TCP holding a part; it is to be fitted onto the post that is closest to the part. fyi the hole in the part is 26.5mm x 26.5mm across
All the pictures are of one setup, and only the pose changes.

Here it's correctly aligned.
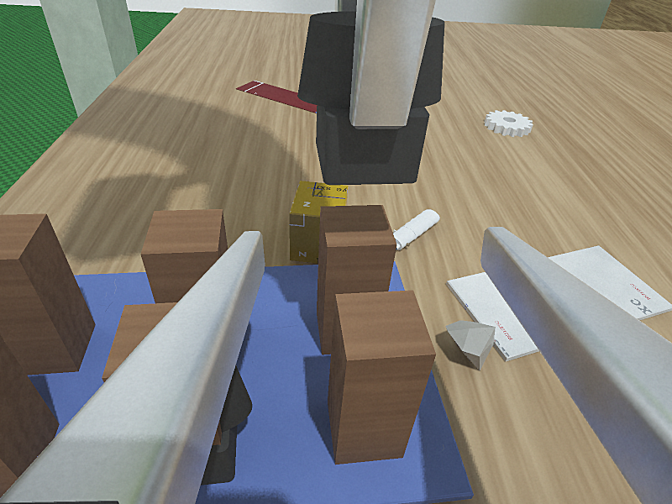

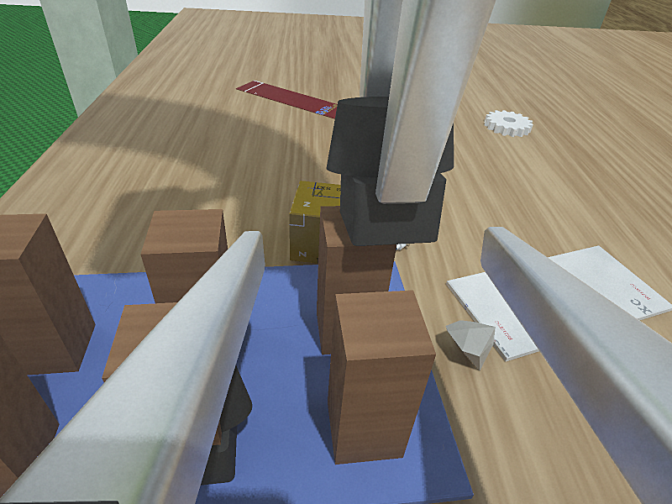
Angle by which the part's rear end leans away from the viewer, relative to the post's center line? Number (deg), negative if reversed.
11
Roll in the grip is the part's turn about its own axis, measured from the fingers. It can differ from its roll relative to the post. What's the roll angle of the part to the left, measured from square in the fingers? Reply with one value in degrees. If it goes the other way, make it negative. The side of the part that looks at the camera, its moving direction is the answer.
0
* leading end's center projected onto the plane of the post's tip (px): (384, 231)

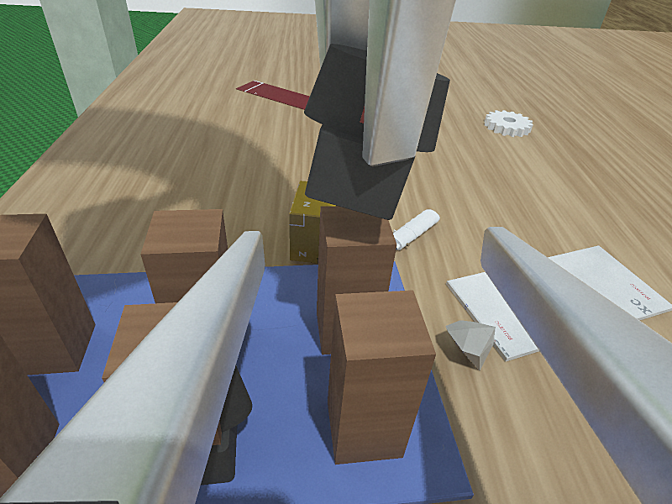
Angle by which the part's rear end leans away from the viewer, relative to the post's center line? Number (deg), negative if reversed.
8
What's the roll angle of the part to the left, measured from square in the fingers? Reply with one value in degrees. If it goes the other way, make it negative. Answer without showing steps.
28
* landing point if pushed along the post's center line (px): (348, 225)

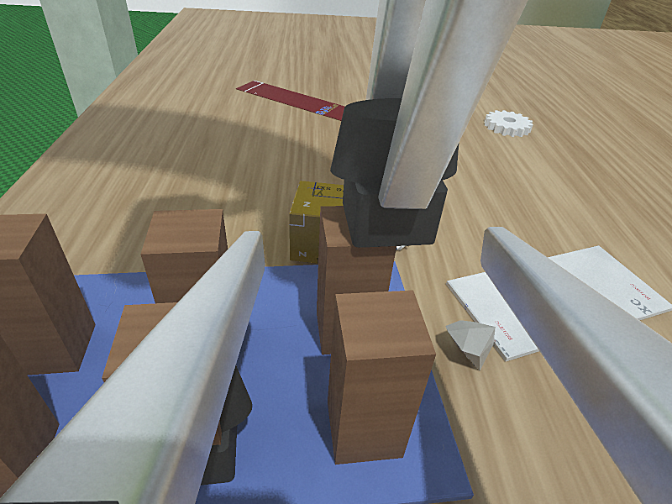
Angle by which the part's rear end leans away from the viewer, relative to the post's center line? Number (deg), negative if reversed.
0
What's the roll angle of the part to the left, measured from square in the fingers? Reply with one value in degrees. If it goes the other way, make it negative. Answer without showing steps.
0
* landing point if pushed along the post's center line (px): (385, 223)
